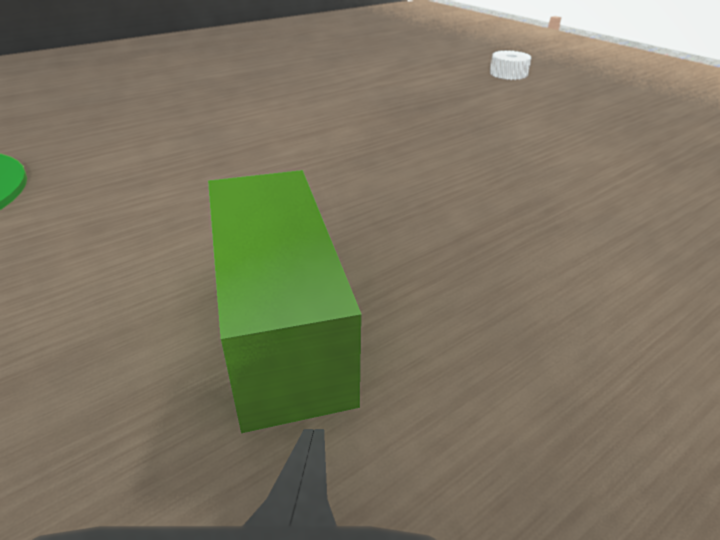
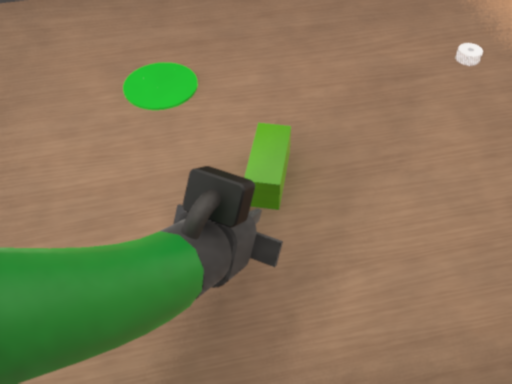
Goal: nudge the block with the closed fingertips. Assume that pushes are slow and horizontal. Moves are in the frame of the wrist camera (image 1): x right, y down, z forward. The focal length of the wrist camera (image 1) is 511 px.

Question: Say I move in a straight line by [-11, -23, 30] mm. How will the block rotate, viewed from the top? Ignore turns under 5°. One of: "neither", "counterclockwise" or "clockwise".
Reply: neither
